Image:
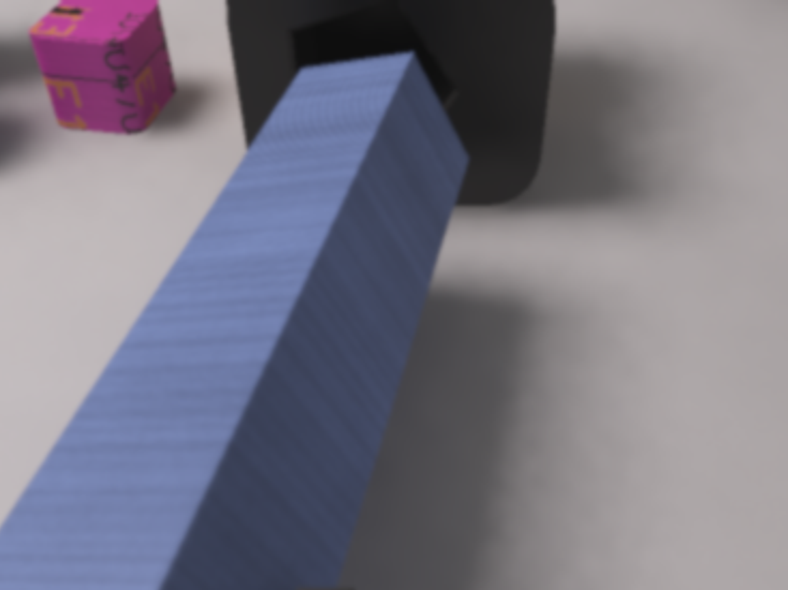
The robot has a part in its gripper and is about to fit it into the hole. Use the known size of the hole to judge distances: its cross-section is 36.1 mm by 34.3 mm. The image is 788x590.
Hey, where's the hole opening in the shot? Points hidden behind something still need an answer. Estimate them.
(367, 90)
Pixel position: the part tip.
(376, 140)
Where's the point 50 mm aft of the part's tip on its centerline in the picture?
(307, 288)
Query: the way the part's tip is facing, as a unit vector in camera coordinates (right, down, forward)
[0.17, -0.75, 0.64]
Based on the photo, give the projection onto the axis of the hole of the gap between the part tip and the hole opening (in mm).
28.0 mm
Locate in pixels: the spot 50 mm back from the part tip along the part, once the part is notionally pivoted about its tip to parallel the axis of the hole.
(365, 295)
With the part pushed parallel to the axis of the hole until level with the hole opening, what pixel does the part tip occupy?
(381, 76)
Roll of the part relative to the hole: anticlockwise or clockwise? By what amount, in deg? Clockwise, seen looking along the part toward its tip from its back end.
Clockwise, 5°
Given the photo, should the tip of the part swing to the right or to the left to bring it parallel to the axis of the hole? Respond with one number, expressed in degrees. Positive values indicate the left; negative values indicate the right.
+10
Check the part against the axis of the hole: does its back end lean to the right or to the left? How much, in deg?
Left, 10°
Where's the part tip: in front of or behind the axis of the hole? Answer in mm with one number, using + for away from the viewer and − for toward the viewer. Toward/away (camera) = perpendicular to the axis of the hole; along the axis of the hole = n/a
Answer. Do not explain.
-3.4
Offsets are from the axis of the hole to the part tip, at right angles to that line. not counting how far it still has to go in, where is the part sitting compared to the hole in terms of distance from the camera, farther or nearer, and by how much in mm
nearer, 3.4 mm
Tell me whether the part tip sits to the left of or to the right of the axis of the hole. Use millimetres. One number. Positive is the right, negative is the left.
+2.7
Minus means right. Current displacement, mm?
-2.7 mm
